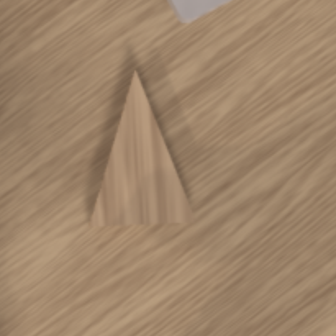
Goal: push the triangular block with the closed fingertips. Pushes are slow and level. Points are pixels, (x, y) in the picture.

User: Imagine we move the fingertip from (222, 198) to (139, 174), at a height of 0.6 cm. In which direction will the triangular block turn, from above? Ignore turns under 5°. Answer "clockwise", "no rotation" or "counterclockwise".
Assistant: clockwise
